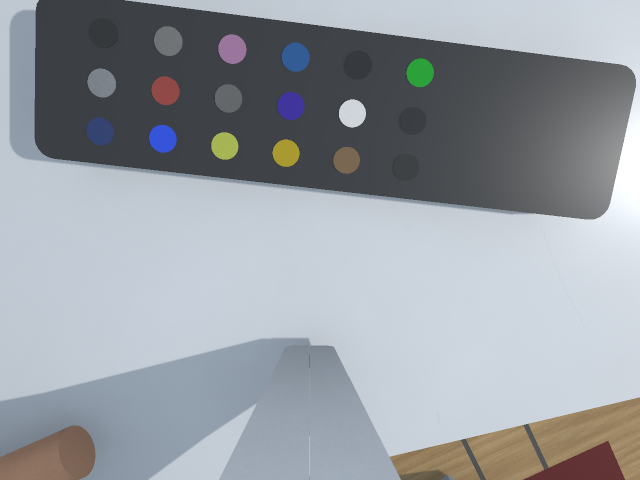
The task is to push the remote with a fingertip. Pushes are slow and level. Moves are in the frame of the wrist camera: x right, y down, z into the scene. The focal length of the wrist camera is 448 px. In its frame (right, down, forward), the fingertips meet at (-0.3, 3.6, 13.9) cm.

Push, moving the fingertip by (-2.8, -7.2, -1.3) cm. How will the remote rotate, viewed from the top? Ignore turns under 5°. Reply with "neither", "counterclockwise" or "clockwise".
clockwise

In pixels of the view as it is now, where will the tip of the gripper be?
(207, 111)

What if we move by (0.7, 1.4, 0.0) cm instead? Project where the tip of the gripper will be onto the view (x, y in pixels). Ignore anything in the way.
(330, 401)
